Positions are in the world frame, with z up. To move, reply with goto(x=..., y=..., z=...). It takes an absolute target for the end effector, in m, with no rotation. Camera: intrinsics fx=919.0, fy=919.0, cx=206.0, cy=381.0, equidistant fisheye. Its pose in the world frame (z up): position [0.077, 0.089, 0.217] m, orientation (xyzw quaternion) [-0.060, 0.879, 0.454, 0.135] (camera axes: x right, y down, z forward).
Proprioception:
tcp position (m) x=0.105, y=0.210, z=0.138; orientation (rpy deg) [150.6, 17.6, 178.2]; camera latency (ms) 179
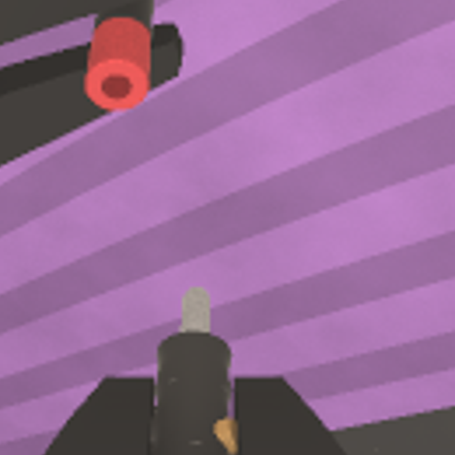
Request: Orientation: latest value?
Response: [150.6, 17.6, 178.2]
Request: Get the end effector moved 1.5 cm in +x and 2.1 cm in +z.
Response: goto(x=0.120, y=0.210, z=0.159)
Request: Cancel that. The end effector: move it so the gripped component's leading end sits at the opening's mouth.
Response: goto(x=0.125, y=0.183, z=0.119)
